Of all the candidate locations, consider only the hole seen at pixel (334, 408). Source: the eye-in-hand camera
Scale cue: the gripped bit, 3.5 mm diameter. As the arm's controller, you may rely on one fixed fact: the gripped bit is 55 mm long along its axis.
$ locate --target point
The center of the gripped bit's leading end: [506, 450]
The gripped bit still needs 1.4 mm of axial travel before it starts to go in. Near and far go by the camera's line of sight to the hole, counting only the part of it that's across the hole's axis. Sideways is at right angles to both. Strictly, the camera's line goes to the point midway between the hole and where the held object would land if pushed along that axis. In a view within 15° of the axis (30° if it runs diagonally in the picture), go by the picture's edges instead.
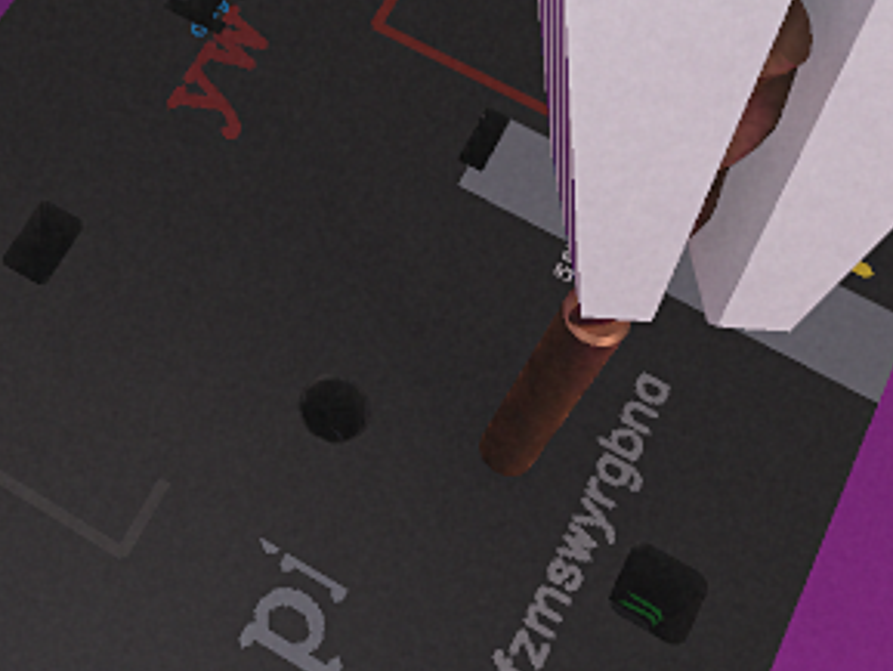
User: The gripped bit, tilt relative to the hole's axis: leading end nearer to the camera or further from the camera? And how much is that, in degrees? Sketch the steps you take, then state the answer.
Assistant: Leading end at [506, 450]
50 mm back along its center line: [751, 82]
If it were straight, that would be at [751, 82]
The difference has a component of 0.0 px further from the camera
At about 20.63 px/mm, that's 0.0 / 20.63 = 0.0 mm
Its rear end leans asin(0.0 / 50) = 0° that way
Final answer: 0 deg

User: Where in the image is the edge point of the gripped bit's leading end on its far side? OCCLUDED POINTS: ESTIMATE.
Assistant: [517, 427]

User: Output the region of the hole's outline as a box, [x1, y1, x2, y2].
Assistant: [302, 377, 367, 439]

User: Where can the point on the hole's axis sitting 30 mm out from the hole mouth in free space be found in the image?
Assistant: [401, 223]

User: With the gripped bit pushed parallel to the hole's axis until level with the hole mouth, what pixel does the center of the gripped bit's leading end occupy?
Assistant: [501, 456]

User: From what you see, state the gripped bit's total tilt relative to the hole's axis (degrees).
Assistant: 0
